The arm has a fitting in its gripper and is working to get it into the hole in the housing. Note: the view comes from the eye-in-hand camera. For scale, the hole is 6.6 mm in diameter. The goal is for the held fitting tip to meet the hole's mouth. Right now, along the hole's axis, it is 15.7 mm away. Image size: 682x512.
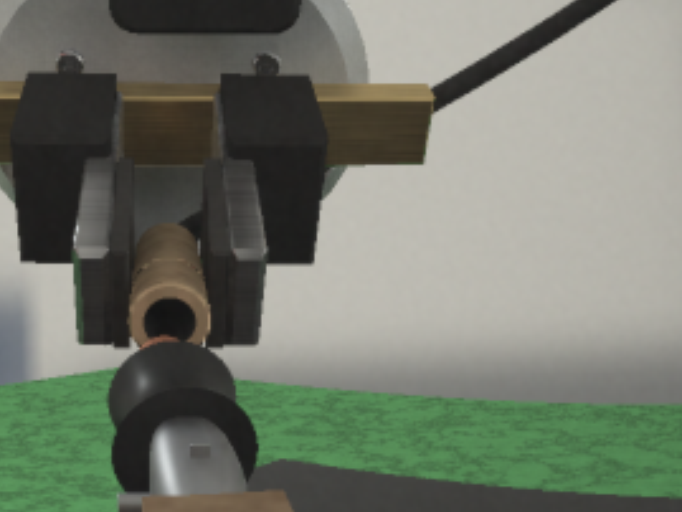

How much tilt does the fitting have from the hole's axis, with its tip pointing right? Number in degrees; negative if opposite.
-4
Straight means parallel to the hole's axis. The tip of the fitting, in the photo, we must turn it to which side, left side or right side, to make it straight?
right
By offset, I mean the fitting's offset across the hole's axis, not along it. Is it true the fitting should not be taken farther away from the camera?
No
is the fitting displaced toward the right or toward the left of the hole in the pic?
toward the left
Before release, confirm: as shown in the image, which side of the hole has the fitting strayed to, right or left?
Left
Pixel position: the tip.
[163, 360]
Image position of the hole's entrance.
[169, 322]
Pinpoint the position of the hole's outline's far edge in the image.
[170, 347]
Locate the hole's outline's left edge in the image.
[143, 323]
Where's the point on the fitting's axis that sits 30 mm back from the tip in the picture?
[194, 493]
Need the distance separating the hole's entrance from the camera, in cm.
11.6 cm
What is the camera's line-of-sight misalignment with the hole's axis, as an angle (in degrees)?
18 degrees
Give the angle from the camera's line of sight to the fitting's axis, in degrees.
21 degrees
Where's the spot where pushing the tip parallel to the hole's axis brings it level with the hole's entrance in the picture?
[162, 316]
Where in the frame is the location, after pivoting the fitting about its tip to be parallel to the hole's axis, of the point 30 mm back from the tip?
[164, 494]
